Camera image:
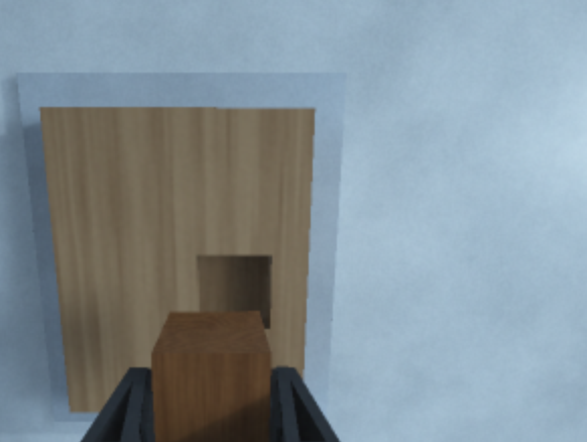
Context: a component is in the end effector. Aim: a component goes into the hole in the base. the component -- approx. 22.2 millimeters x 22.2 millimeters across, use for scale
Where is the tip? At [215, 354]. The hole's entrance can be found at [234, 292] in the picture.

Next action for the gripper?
Shift the component 6 mm to the right and 7 mm toward the top of the picture. Then push it straight in.
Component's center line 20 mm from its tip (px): [213, 379]
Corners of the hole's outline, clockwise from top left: [196, 255], [272, 255], [270, 328], [198, 329]
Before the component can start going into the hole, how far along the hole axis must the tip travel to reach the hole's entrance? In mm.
Can't tell exactly from nearly end-on: probably 45 to 65 mm. A look from the side would help.
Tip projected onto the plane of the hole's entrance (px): [217, 312]
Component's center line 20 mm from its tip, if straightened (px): [213, 379]
